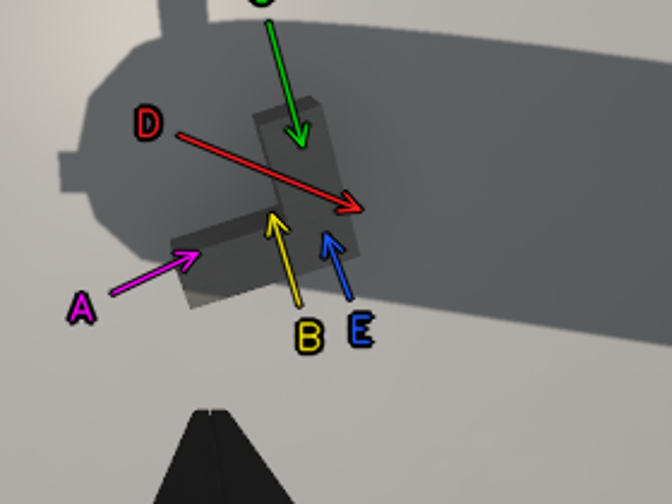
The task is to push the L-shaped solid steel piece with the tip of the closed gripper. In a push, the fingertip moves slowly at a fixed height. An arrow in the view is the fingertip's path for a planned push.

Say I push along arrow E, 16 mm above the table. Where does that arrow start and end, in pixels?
From (350, 298) to (326, 235)

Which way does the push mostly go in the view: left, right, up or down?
up

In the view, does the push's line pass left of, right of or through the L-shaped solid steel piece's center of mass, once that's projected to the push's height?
Right of it

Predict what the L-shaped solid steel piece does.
It slides, and turns counterclockwise by about 15° (seen from above).
